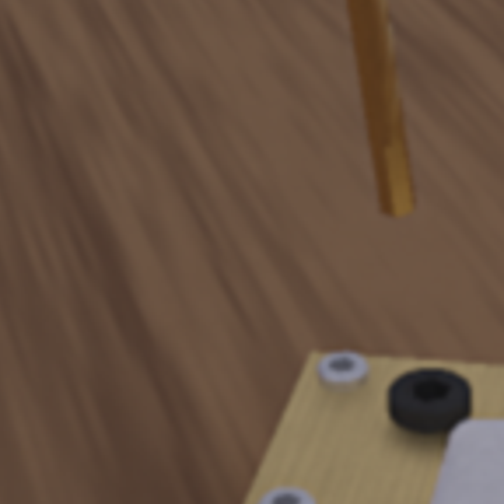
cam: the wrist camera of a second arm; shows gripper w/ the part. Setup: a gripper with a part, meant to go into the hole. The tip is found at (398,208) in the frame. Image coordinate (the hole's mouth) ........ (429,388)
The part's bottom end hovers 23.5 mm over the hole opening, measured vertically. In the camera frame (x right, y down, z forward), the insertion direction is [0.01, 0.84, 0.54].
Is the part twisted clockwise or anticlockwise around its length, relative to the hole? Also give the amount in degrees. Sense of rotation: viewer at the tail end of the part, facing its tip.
Can't tell exactly from this view: probably between 14.0° clockwise and 27.0° anticlockwise. I'd look again from closer, or from another side.

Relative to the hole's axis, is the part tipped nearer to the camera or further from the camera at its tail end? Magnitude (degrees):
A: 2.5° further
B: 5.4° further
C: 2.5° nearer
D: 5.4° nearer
D

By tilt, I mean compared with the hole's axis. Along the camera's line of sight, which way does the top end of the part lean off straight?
Toward the camera

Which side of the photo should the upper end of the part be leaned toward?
The right.

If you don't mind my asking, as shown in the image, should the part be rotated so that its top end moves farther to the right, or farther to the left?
Its top end should move 5.4° farther to the right.

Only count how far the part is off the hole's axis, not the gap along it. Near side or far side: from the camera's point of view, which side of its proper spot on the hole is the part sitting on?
Far side

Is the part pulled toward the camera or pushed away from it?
pushed
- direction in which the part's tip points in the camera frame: [0.10, 0.78, 0.62]
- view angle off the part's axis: 57.2°
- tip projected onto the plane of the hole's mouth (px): (405,376)
